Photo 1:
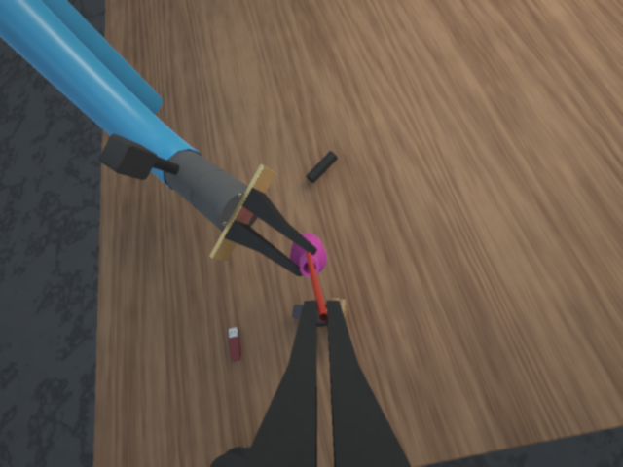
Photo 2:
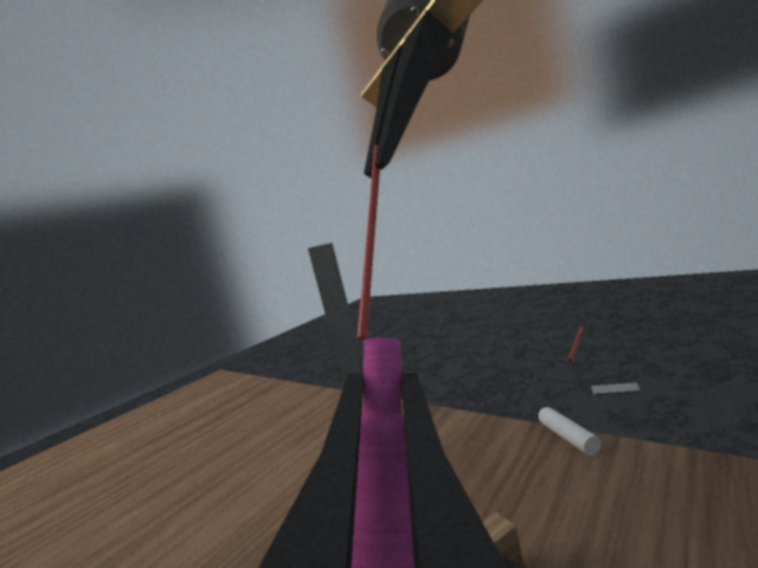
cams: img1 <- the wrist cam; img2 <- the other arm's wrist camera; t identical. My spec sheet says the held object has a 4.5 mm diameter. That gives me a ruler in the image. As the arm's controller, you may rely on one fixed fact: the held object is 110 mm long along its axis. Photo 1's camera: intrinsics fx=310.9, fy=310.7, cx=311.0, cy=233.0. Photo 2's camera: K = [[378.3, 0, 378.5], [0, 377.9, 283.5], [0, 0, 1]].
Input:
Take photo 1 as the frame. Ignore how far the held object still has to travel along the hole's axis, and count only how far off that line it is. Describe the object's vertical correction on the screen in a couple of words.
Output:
Move it down
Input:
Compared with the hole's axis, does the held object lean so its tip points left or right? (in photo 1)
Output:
left
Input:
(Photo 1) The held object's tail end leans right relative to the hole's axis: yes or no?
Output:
yes
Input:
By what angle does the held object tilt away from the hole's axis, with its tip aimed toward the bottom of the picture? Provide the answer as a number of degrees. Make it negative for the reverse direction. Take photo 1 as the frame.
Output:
-5.5
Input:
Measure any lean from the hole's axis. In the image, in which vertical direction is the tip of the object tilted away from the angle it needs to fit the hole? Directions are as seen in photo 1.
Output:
Up
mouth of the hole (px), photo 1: [309, 267]
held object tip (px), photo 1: [308, 254]
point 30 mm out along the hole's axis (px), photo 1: [311, 276]
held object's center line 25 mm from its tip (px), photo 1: [310, 264]
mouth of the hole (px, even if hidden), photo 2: [382, 341]
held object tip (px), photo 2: [362, 337]
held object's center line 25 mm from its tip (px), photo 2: [366, 286]
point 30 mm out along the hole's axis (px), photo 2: [382, 280]
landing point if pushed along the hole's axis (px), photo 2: [362, 338]
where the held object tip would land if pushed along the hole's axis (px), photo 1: [308, 254]
